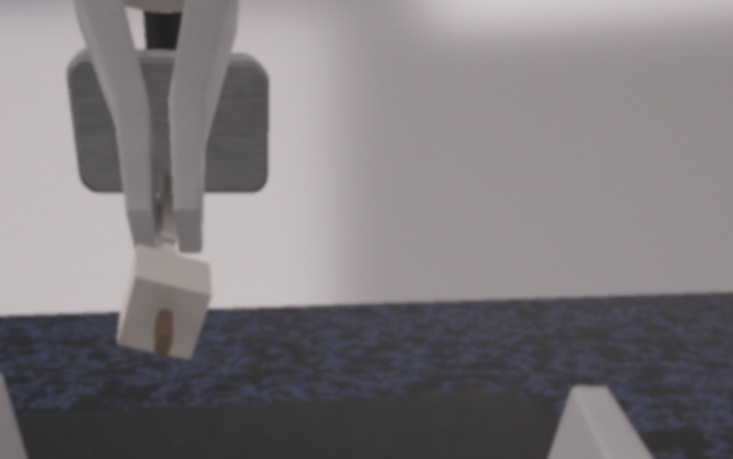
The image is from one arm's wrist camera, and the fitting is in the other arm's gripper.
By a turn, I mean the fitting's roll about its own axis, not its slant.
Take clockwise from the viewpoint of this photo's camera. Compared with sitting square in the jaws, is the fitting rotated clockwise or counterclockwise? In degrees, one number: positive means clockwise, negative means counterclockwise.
18.7
